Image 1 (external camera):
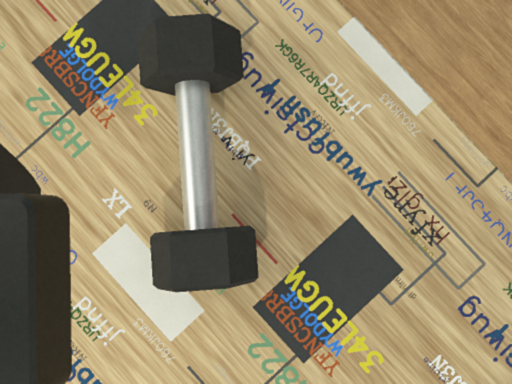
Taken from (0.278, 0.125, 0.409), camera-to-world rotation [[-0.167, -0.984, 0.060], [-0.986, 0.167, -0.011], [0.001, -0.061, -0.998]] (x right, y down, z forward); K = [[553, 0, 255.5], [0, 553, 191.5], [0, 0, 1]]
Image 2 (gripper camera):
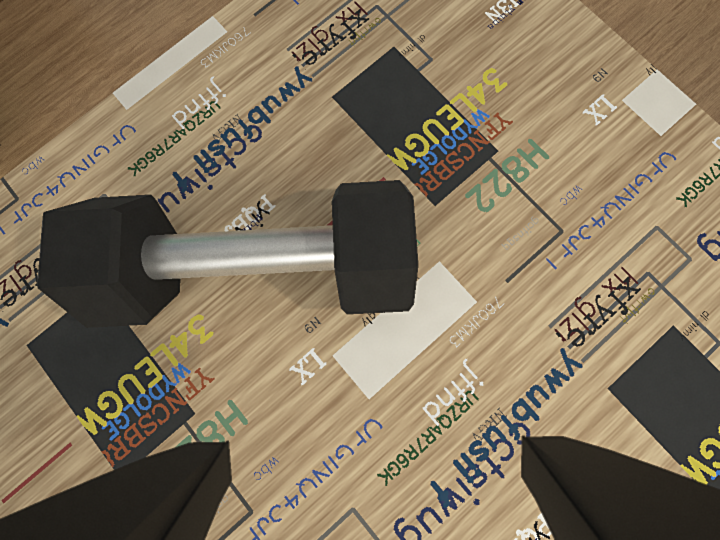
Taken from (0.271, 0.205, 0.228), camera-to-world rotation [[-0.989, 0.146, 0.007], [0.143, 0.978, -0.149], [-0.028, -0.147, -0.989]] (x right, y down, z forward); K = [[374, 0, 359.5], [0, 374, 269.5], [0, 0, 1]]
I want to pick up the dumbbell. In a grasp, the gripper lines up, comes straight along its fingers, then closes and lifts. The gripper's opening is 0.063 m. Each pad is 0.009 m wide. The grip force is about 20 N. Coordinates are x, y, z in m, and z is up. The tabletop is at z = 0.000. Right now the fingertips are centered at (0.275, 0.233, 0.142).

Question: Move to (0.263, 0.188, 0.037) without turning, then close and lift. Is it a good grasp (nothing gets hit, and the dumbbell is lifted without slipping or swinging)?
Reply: No.

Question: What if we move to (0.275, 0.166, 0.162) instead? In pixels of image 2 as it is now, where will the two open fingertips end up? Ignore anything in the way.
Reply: (159, 130) and (489, 118)

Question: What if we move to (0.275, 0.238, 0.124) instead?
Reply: (256, 455) and (498, 451)

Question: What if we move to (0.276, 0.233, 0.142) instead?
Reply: (225, 461) and (515, 456)

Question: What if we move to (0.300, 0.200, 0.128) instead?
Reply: (143, 327) and (378, 321)
